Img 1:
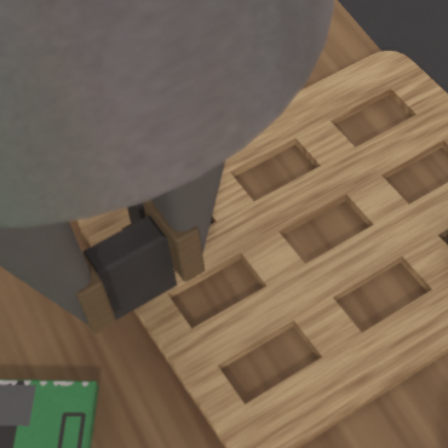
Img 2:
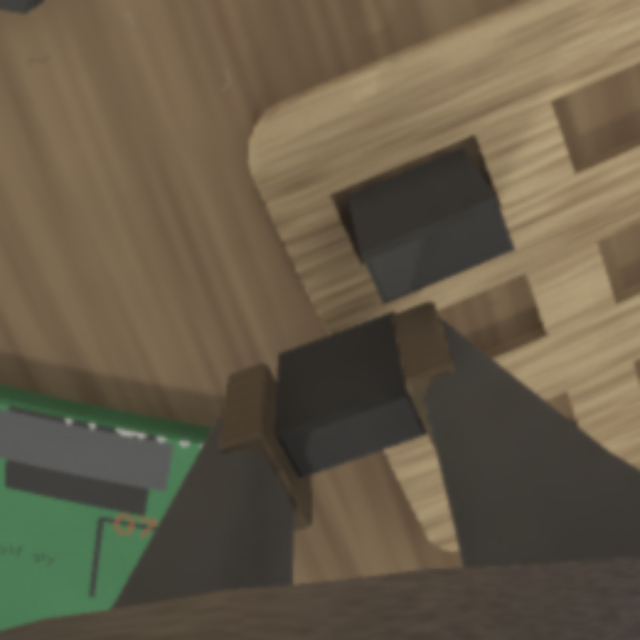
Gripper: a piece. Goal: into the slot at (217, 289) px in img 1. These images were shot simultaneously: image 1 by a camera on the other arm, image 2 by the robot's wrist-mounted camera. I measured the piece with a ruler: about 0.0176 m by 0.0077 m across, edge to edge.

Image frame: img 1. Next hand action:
Shift the piece 19.0 mm right. Then slide it straight in.

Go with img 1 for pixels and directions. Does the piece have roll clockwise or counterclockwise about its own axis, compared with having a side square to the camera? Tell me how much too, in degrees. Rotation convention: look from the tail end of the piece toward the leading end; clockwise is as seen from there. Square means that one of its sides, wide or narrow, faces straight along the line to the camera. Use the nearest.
counterclockwise, 15°
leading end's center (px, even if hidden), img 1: [138, 293]
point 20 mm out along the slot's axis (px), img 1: [213, 244]
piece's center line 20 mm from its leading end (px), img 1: [124, 247]
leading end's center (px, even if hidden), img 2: [345, 351]
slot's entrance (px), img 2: [470, 333]
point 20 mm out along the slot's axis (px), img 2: [501, 406]
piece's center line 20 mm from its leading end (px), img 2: [352, 430]
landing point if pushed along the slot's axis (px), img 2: [343, 337]
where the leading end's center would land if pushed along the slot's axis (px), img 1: [140, 301]

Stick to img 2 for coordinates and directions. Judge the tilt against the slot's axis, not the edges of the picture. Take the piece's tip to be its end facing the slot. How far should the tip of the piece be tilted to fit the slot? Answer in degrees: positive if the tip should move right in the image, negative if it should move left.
-2°

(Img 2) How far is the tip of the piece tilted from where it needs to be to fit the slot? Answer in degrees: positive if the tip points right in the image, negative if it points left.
+2°
